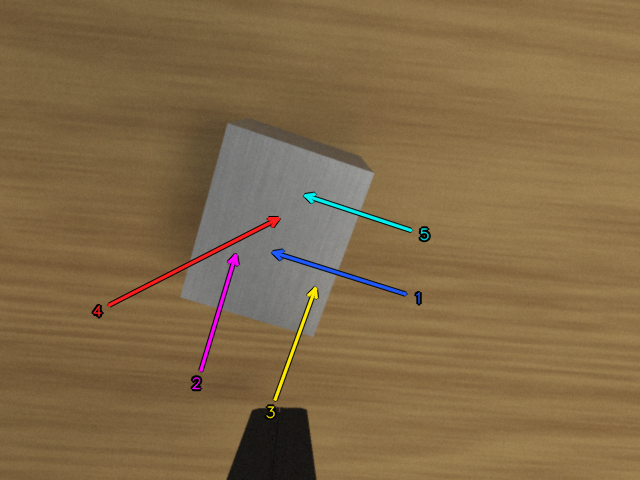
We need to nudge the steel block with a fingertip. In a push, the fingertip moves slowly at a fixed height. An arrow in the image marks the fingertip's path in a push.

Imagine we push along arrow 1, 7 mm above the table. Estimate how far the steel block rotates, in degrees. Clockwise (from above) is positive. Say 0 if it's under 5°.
41
